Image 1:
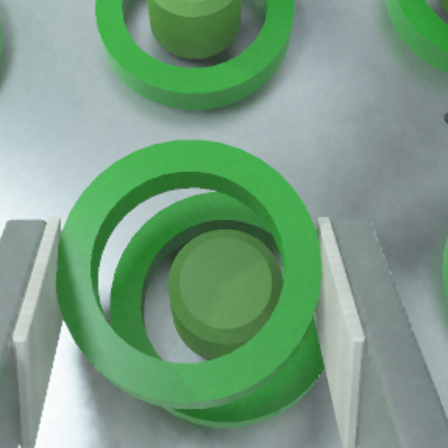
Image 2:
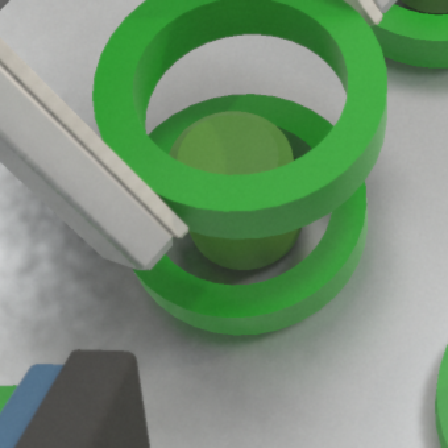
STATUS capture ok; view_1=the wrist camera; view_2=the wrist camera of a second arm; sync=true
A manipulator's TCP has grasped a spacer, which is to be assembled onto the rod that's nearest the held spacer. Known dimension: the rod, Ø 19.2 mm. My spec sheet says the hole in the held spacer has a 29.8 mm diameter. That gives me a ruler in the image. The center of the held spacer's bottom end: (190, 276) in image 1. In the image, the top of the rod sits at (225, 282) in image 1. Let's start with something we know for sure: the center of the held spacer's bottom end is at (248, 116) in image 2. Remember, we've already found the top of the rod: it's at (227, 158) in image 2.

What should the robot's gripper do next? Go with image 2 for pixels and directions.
Shift the spacer 5 mm left. Then push it straight on.
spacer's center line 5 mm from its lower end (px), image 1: (188, 268)
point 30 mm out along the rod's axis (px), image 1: (227, 226)
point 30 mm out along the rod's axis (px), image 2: (187, 28)
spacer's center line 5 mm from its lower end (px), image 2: (243, 96)
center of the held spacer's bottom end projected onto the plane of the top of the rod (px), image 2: (252, 132)
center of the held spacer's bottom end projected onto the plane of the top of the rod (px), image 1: (191, 282)
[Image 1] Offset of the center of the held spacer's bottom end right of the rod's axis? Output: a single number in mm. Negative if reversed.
-6
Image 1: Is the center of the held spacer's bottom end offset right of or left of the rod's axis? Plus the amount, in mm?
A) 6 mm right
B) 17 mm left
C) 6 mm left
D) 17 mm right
C
